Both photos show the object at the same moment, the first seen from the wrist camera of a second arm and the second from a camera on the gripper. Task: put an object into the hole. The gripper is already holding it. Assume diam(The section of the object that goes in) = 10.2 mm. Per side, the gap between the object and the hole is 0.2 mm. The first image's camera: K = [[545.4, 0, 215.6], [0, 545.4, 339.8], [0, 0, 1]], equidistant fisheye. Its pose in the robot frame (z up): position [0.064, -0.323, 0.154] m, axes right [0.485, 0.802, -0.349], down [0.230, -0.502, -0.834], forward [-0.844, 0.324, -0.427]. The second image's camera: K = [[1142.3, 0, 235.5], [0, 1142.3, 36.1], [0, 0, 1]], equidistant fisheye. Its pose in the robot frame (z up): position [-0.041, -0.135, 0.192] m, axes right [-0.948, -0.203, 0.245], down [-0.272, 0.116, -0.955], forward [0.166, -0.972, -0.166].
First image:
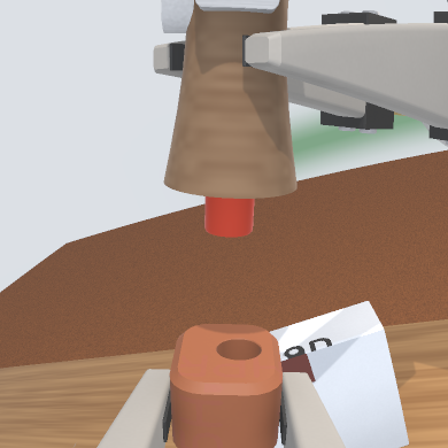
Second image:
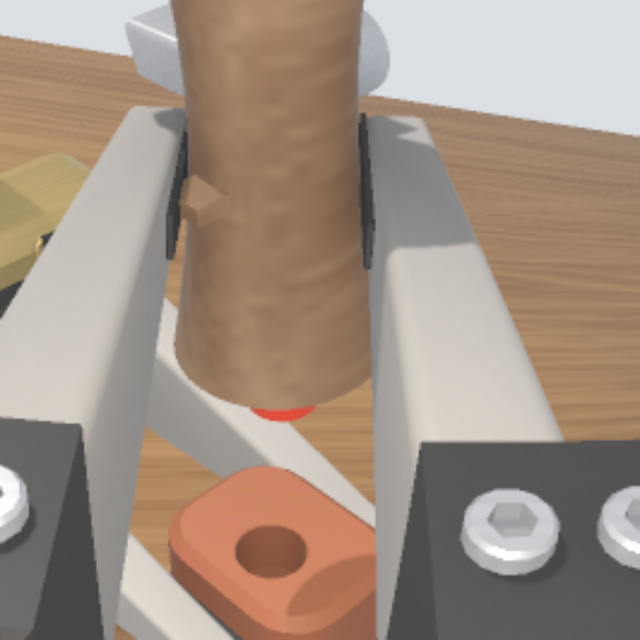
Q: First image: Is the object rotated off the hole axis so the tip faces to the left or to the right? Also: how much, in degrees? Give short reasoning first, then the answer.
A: Tip at [228, 229]
30 mm back along its center line: [234, 86]
If it were straight, that would be at [230, 86]
The difference has a component of 4.1 px to the right
At about 5.12 px/mm, that's 4.1 / 5.12 = 0.8 mm
Its rear end leans asin(0.8 / 30) = 2° that way, so its tip points to the left
=> left, 2 degrees
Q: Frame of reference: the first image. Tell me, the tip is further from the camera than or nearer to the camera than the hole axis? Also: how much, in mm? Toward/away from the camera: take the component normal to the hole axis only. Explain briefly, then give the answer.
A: The first image: tip at [228, 229], hole at [238, 348]
The second image: tip at [282, 397], hole at [271, 550]
Let g be the gap along the axis, d the offset away from the first image's camera, and s the offset to the right in the first image
s ≈ -2.8 mm
In the first image it looks 24.9 mm out along the axis: 0.88 g + 0.48 d + 0.01 s = 24.9
In the second image it looks 20.5 mm out along the axis: 0.64 g - 0.55 d - 0.54 s = 20.5
Solving: g = 28.8 mm, d = -1.0 mm
=> nearer, 1.0 mm
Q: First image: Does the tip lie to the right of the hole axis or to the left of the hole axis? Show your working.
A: Tip at [228, 229], hole at [238, 348]
Gap along the axis ≈ 28.8 mm
Pushed straight in, it lands at [226, 350]
Its miss has a component of 12.0 px to the left
Scale that way ≈ 4.3 px/mm
Offset = 12.0 / 4.3 = 2.8 mm
=> left
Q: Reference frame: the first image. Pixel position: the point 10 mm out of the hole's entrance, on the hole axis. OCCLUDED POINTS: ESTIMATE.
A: [239, 309]
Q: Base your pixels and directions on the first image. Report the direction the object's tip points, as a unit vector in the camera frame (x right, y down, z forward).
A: [-0.03, 0.87, 0.49]
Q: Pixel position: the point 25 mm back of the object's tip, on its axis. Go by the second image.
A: [277, 243]
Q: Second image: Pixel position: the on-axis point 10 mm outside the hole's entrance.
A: [272, 506]
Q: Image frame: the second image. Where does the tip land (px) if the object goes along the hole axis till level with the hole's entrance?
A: [280, 536]
